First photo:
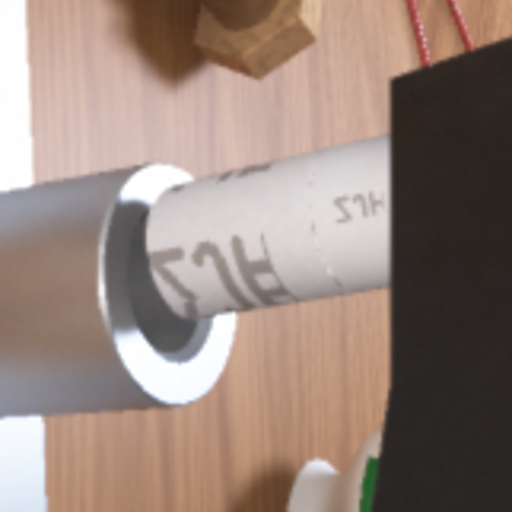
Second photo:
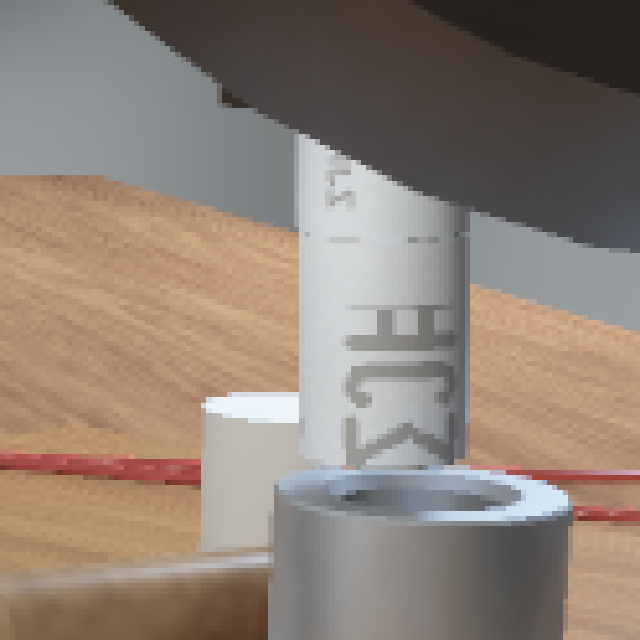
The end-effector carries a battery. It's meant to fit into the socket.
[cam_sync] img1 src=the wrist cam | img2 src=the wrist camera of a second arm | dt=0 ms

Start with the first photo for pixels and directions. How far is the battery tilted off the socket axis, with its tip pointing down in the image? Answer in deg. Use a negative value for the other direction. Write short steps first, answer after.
Tip at (184, 252)
20 mm back along its center line: (355, 217)
If it were straight, that would be at (358, 228)
The difference has a component of 11.4 px up in the image
At about 10.4 px/mm, that's 11.4 / 10.4 = 1.1 mm
Its rear end leans asin(1.1 / 20) = 3° that way, so its tip points down in the image
=> 3

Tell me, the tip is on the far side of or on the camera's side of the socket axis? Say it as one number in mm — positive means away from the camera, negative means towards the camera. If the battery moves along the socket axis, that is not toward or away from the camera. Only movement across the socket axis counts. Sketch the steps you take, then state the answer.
The first photo: tip at (184, 252), socket at (175, 282)
The second photo: tip at (384, 458), socket at (423, 490)
Let g be the gap along the axis, d the offset away from the first photo's camera, and s the offset downward in the first photo
s ≈ -3.0 mm
In the first photo it looks 1.3 mm out along the axis: 0.84 g + 0.55 d + 0.01 s = 1.3
In the second photo it looks 2.6 mm out along the axis: 0.98 g + 0.17 d - 0.08 s = 2.6
Solving: g = 2.7 mm, d = -1.7 mm
=> -1.7

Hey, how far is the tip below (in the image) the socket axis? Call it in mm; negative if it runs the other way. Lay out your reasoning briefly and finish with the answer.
Tip at (184, 252), socket at (175, 282)
Gap along the axis ≈ 2.7 mm
Pushed straight in, it lands at (162, 254)
Its miss has a component of 28.8 px up in the image
Scale that way ≈ 9.53 px/mm
Offset = 28.8 / 9.53 = 3.0 mm
=> -3.0

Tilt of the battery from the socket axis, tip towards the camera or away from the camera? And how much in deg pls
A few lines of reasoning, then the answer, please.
If it were straight, the battery would be seen about 57° from end-on
It's seen about 57° from end-on
Its rear end leans 57 - 57 = 0°
=> 0 deg
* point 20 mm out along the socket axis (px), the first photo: (344, 261)
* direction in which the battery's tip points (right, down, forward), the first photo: [-0.87, 0.22, 0.44]
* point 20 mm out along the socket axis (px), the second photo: (436, 254)
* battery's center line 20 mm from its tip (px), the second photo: (383, 219)
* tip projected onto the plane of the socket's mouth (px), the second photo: (382, 489)
